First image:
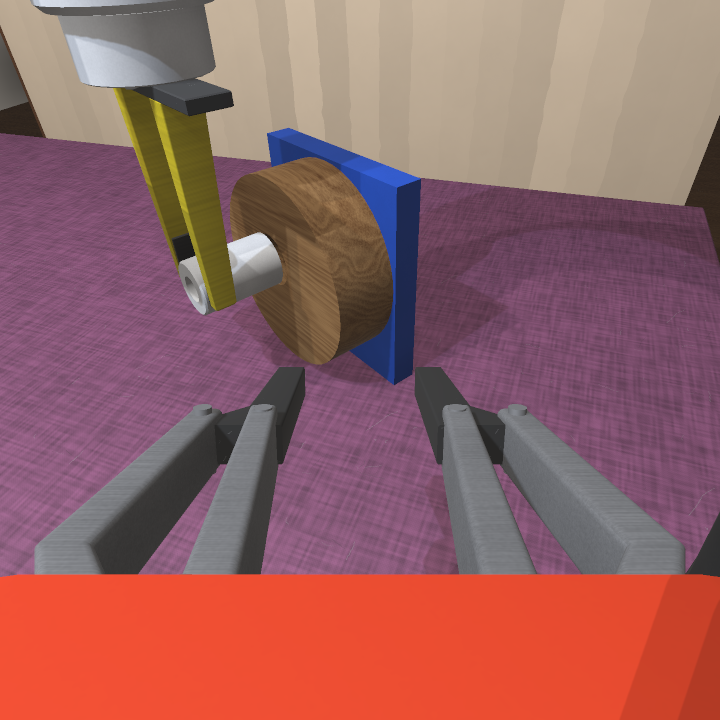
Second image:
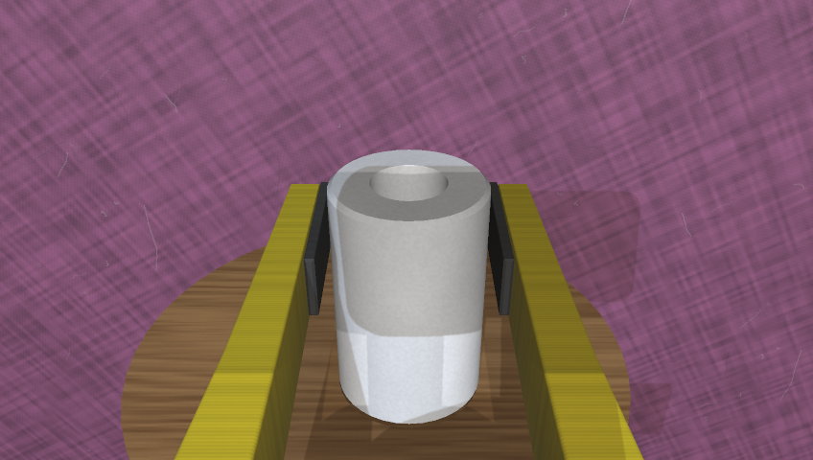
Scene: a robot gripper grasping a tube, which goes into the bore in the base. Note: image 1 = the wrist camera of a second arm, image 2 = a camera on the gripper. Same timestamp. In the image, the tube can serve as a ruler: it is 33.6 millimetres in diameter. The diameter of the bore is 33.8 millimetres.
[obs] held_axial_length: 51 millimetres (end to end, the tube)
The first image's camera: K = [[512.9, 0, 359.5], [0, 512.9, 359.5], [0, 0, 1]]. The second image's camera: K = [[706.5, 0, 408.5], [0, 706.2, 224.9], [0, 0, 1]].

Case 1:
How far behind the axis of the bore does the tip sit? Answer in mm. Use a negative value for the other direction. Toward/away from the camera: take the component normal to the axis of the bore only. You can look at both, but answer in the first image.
-0.8

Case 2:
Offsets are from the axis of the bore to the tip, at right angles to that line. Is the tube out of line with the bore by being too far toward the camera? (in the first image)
Yes

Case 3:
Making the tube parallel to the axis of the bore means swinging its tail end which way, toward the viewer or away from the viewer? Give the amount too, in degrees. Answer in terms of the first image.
0 degrees
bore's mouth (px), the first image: (272, 259)
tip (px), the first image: (267, 258)
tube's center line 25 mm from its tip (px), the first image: (232, 273)
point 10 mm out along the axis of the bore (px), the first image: (258, 264)
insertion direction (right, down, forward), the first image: [0.78, -0.43, 0.46]
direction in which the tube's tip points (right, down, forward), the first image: [0.78, -0.44, 0.46]
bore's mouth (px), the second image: (408, 375)
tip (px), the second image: (409, 371)
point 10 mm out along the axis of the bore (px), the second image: (408, 343)
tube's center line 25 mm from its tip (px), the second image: (409, 287)
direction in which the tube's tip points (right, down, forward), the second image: [0.00, 0.86, 0.51]
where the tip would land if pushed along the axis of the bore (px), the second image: (409, 379)
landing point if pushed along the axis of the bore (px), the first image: (271, 257)

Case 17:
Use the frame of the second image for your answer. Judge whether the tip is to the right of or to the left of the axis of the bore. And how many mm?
right, 0.1 mm

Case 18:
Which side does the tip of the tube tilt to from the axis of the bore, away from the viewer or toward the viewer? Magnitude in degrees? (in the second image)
toward, 1 degree
